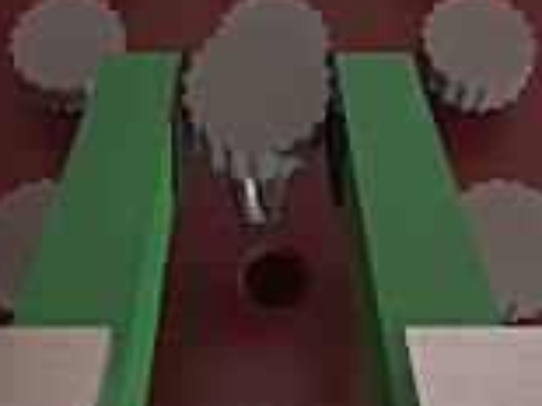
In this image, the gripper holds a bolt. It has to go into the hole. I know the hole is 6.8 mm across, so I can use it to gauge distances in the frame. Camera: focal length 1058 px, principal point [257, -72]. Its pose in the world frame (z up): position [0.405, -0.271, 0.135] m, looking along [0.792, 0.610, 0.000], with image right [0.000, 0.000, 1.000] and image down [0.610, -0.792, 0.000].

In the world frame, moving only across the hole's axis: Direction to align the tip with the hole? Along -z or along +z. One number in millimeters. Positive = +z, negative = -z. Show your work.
Move right ≈ 1.9 mm, along [0.00, -0.02, 1.00]
Move to the far side ≈ -5.4 mm, along [0.00, 1.00, 0.02]
z: 1.9 × 1.0 + -5.4 × 0.02 = 1.8 mm
Answer: 1.8
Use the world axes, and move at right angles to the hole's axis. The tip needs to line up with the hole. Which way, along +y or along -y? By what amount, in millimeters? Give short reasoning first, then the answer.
Move right ≈ 1.9 mm, along [0.00, -0.02, 1.00]
Move to the far side ≈ -5.4 mm, along [0.00, 1.00, 0.02]
y: 1.9 × -0.02 + -5.4 × 1.0 = -5.4 mm
Answer: -y, 5.4 mm
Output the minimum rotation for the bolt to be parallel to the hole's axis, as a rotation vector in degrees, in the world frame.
[0, 0, 1]
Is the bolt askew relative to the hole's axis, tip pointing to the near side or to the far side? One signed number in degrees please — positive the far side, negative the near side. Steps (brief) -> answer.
If it were straight, the bolt would be seen about 23° from end-on
It's seen about 24° from end-on
Its rear end leans 24 - 23 = 1° to the far side, so its tip points to the near side
Answer: -1
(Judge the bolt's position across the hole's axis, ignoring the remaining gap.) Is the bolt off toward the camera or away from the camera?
away from the camera
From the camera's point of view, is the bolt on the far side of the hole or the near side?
The far side
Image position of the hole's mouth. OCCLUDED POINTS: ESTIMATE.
[273, 277]
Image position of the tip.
[258, 201]
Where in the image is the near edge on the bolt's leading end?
[258, 225]
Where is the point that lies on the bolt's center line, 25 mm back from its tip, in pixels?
[257, 92]
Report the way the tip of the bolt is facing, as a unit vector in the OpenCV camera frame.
[0.01, 0.62, 0.78]
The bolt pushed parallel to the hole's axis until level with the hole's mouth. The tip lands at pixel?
[258, 233]
